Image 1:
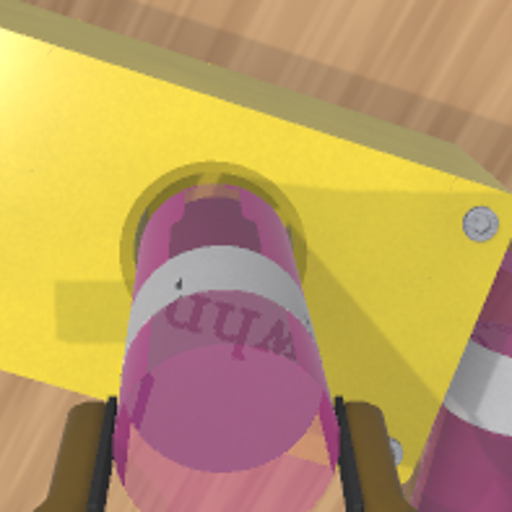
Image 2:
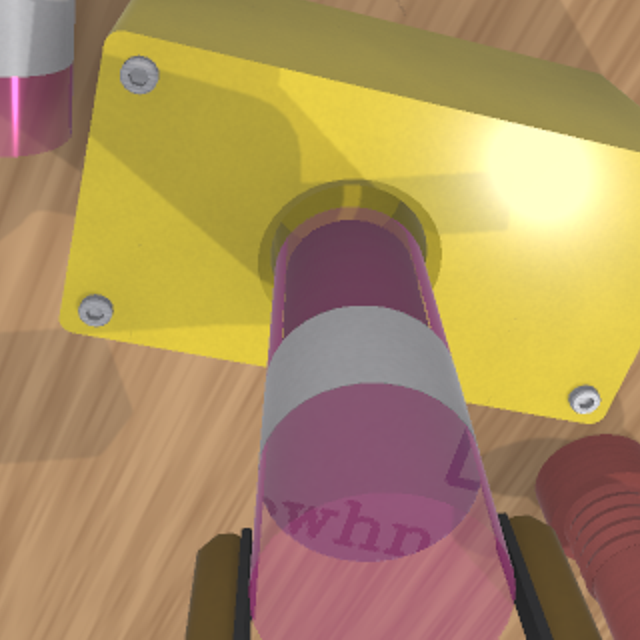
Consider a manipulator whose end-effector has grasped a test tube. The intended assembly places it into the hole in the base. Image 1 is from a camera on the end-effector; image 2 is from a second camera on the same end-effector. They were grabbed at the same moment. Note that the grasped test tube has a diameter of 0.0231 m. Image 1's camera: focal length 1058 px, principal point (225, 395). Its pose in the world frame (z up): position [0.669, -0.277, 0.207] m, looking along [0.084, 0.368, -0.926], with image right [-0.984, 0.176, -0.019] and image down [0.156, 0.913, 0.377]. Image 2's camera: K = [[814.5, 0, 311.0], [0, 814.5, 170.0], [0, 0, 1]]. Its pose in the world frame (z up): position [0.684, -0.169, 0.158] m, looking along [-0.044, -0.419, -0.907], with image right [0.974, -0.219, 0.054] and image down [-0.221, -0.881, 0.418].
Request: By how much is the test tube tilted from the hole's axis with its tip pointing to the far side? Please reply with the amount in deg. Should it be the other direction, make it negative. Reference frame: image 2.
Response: 4.4

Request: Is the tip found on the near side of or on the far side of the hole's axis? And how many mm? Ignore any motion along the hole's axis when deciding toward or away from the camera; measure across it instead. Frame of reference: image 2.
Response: 0.5 mm to the far side

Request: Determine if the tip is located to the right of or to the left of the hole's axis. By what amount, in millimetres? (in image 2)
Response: 0.4 mm left
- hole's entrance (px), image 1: (213, 256)
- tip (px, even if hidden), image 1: (215, 256)
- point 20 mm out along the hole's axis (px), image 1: (208, 293)
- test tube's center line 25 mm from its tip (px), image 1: (218, 319)
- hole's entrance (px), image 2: (350, 262)
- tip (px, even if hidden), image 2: (349, 272)
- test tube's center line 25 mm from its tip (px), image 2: (358, 366)
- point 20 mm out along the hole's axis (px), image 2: (364, 339)
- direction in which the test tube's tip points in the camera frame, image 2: [0.00, -0.36, 0.93]
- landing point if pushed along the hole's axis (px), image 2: (348, 265)
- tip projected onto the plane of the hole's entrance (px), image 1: (215, 253)
